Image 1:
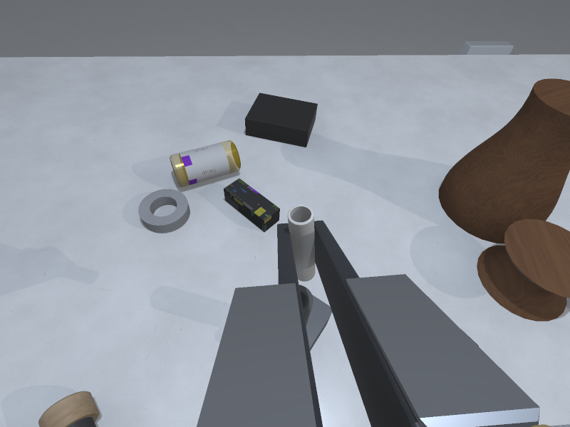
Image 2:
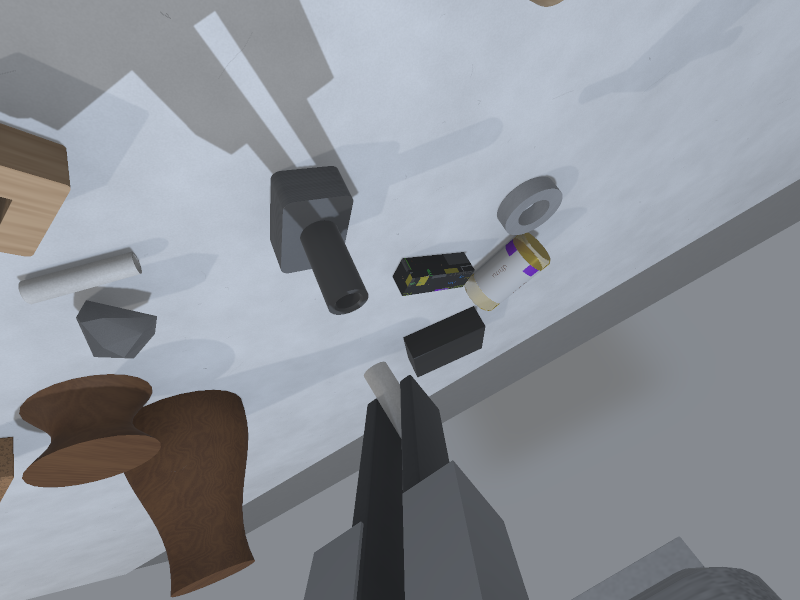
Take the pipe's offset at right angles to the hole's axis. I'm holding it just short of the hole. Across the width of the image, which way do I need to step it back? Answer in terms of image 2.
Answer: To the right.
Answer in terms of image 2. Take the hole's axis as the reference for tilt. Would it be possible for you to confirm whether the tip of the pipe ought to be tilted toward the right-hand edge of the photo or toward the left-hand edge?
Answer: It ought to be tilted toward the right-hand edge.
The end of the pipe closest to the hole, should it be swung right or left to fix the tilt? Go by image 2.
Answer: It should be swung right.
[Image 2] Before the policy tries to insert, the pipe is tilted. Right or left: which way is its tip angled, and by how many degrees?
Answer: Left, 8 degrees
